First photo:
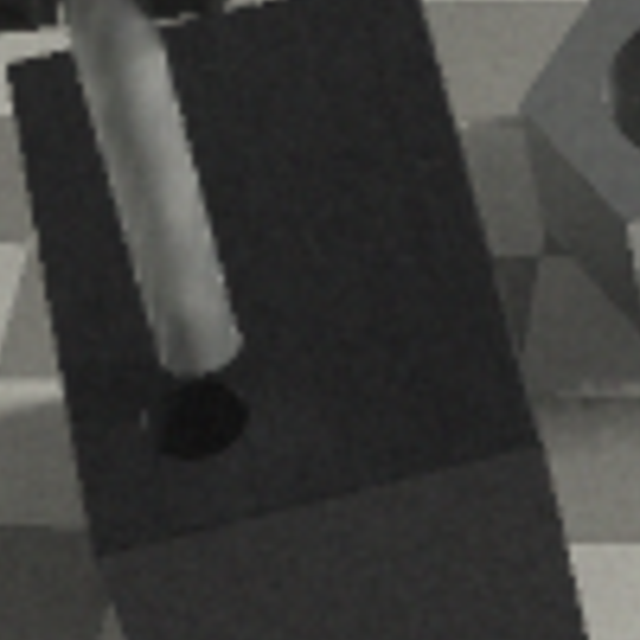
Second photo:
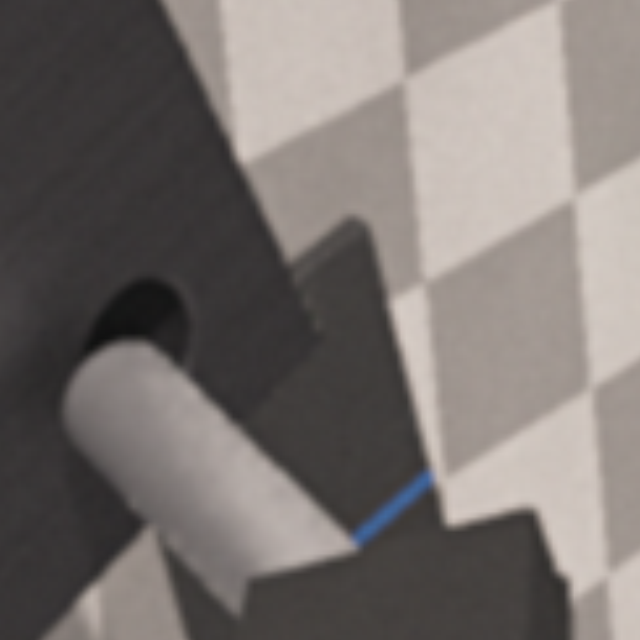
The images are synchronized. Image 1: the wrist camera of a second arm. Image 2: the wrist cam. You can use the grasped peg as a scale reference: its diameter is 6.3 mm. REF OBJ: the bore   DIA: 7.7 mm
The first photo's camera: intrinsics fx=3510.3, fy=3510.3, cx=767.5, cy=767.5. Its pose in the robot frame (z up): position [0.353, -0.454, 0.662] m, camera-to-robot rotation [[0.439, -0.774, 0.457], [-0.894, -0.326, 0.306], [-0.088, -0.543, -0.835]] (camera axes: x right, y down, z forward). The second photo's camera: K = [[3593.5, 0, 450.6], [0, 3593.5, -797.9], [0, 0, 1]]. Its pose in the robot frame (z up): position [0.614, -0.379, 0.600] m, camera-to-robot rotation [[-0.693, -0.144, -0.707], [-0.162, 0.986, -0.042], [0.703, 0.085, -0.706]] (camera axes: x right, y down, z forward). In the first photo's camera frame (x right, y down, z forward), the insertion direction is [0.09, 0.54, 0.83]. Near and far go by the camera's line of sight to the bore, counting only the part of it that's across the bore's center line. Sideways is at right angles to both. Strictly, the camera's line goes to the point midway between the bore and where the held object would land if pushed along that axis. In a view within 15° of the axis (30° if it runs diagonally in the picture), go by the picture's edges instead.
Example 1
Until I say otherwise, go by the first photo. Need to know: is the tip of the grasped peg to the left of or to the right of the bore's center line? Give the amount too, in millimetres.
Right, 2.0 mm

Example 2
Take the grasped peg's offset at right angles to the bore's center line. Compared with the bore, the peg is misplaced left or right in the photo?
Right

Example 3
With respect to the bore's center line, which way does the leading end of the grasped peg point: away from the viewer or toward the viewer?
Toward

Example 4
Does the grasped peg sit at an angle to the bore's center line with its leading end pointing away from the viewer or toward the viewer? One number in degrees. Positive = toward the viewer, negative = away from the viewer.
13

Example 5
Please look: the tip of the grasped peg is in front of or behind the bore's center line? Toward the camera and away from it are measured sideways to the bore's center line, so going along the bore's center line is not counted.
Behind

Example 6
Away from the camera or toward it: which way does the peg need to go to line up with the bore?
toward
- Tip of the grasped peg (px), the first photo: (200, 354)
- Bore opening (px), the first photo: (195, 418)
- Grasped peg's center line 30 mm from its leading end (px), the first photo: (108, 15)
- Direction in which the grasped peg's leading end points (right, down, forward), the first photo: [0.11, 0.73, 0.68]
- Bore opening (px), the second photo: (140, 350)
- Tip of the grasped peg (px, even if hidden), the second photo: (114, 395)
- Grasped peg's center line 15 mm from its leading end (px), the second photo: (248, 532)
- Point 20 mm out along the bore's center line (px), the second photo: (394, 473)
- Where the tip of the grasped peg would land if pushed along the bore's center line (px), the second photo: (81, 378)
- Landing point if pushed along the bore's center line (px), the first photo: (208, 377)
